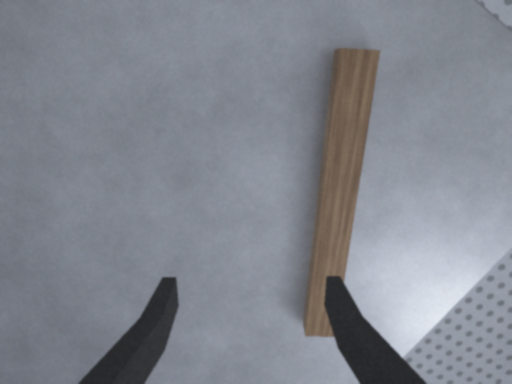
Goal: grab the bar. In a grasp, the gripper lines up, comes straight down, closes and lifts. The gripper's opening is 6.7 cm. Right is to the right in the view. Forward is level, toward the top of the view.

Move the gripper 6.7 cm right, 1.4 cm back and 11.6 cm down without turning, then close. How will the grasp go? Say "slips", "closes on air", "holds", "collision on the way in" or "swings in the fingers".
holds

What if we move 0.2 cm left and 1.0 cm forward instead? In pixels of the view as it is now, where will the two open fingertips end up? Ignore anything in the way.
(171, 272) and (321, 271)

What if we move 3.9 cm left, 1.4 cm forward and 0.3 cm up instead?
(83, 268) and (239, 267)

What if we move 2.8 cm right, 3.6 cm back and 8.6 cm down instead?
(243, 261) and (335, 261)
